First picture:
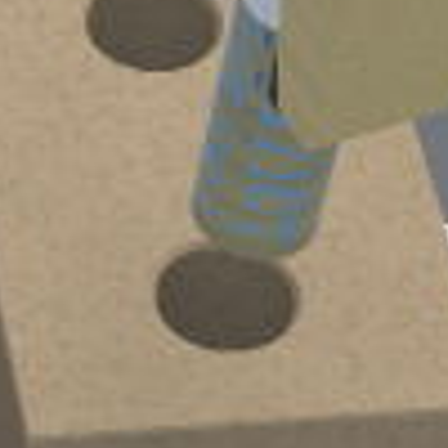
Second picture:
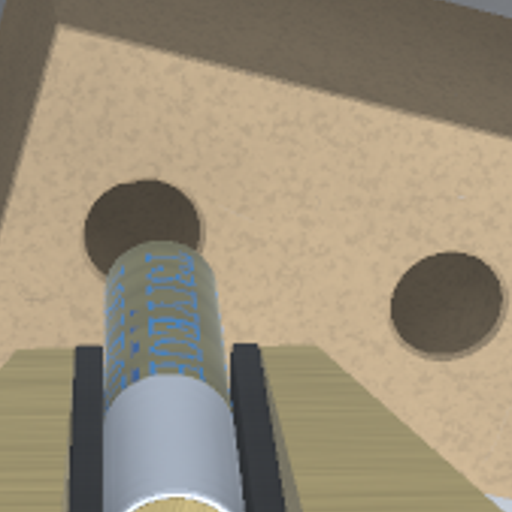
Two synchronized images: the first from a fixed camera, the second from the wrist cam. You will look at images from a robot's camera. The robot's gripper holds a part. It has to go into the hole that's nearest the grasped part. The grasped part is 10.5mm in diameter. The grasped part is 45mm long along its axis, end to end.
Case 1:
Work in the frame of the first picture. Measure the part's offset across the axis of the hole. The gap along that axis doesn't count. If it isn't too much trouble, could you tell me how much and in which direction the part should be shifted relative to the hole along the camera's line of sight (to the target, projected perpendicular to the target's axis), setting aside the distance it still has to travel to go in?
2.1 mm toward the camera
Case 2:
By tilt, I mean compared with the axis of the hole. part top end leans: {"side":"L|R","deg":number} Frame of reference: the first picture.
{"side":"R","deg":3}
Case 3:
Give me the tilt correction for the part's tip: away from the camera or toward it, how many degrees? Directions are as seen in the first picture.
Toward the camera, 3°
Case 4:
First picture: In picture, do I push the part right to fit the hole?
No
